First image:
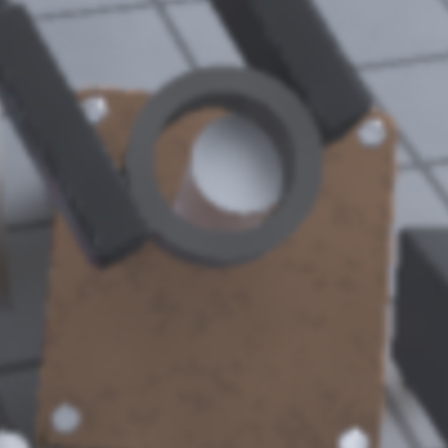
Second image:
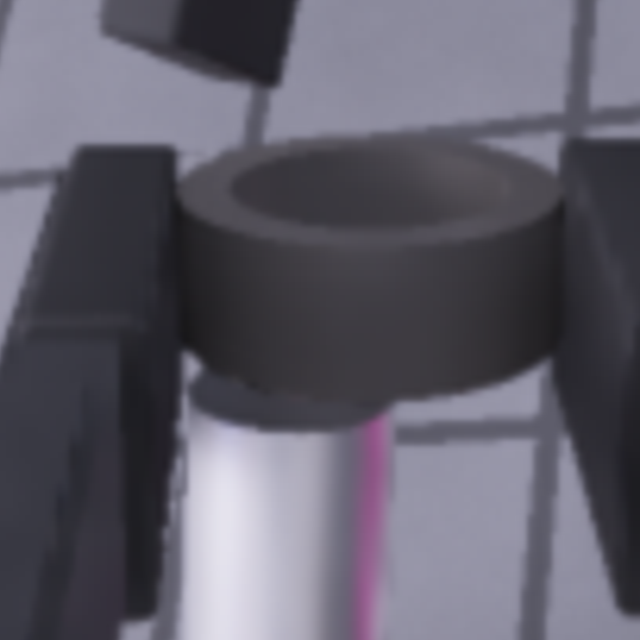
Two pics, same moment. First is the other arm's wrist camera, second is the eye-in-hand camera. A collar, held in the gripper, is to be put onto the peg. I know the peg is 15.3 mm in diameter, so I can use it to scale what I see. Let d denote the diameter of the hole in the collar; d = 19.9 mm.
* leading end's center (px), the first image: [214, 175]
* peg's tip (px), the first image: [242, 161]
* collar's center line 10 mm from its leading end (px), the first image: [223, 162]
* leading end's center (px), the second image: [369, 333]
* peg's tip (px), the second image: [291, 391]
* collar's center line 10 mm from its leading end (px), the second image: [369, 201]
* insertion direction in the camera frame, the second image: [-0.01, 0.95, 0.31]
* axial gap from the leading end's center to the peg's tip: 4 mm
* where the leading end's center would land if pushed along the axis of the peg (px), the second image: [368, 390]
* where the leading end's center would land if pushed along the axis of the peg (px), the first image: [211, 181]
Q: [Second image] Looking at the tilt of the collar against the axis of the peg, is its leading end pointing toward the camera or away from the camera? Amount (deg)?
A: toward, 1°
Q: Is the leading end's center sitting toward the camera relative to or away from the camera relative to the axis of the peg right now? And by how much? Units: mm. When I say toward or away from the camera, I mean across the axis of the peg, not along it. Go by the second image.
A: 0 mm
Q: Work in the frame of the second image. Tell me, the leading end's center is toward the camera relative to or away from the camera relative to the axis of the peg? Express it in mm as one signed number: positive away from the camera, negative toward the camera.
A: 0
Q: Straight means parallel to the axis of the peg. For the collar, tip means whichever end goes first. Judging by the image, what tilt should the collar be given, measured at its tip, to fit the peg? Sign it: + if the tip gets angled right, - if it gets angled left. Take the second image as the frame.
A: -2°
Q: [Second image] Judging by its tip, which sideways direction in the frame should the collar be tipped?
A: Left
